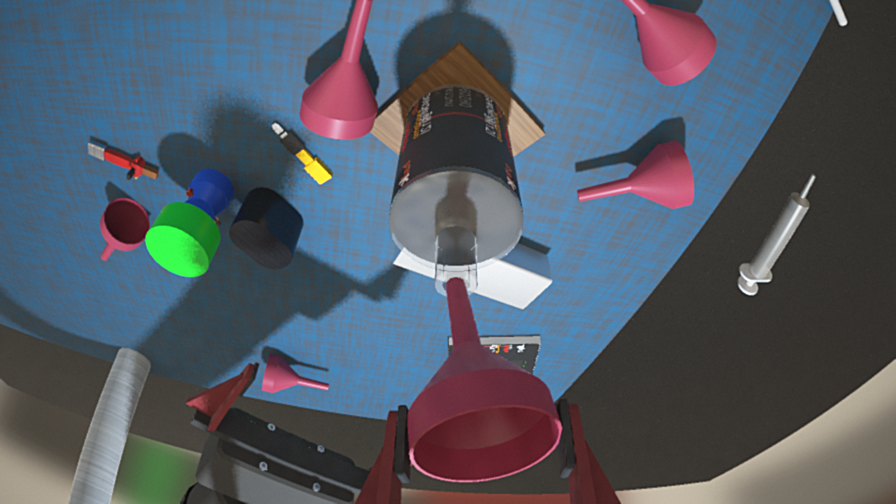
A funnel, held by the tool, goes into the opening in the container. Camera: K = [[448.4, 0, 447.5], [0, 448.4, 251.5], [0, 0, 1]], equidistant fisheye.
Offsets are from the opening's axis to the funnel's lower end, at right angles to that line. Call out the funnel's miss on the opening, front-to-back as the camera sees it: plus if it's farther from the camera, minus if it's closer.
-3.5 mm

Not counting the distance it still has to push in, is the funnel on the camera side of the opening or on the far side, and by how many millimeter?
On the camera side, 3.5 mm.

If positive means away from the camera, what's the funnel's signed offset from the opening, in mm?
-3.5 mm

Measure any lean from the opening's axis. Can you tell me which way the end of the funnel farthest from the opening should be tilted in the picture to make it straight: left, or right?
Left

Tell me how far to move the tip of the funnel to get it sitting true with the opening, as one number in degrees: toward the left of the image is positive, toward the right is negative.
-7°

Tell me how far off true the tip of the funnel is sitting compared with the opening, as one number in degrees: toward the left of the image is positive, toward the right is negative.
7°

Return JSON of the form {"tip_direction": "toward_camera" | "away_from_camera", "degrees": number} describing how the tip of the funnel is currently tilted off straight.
{"tip_direction": "away_from_camera", "degrees": 10}

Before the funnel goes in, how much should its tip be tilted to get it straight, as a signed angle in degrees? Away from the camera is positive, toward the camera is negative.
-10°

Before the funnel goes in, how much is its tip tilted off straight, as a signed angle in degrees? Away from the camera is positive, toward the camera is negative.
+10°
